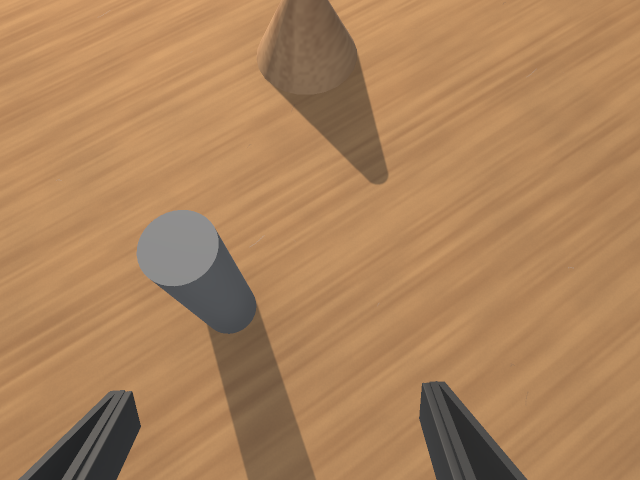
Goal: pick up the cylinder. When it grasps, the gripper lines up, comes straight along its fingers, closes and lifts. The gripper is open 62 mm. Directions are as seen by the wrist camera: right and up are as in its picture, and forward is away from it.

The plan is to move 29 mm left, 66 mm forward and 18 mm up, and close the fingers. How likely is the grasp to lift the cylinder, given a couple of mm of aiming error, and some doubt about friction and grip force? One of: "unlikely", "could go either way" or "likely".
likely
